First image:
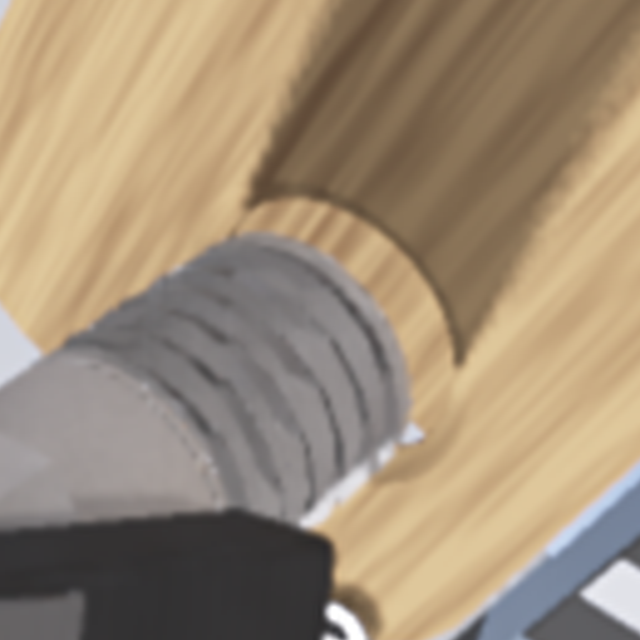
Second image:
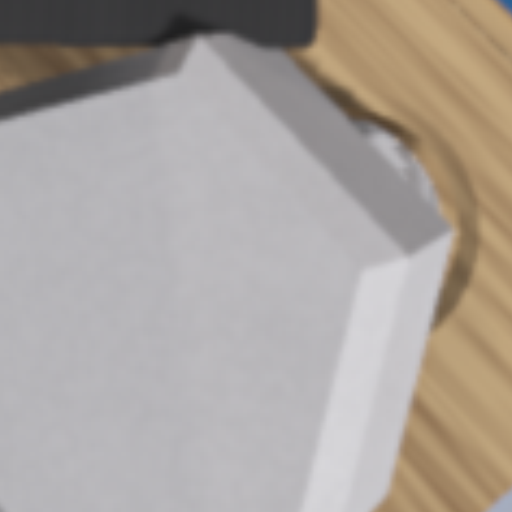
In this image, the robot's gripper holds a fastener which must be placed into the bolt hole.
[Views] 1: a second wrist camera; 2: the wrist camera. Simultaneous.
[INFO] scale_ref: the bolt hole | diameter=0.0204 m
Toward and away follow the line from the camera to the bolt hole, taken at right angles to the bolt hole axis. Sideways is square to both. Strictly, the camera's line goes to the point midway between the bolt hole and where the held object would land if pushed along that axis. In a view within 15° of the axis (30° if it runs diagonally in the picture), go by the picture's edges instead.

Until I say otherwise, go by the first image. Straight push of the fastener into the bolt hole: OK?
Yes. It's lined up and straight, so push it straight in.
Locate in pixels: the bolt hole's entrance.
[321, 334]
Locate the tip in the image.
[299, 350]
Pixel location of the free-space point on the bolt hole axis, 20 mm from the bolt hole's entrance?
[145, 466]
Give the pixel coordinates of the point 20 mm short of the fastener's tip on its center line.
[119, 484]
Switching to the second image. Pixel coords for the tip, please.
[334, 225]
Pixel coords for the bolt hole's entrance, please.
[342, 221]
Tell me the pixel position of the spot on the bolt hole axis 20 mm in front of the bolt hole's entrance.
[278, 250]
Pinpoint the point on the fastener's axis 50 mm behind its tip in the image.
[123, 321]
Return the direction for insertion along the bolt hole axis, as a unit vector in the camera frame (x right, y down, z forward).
[0.37, 0.07, 0.93]
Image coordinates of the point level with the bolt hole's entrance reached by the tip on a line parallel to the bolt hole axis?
[342, 221]
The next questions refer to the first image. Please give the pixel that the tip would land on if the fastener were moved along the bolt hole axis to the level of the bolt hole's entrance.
[321, 334]
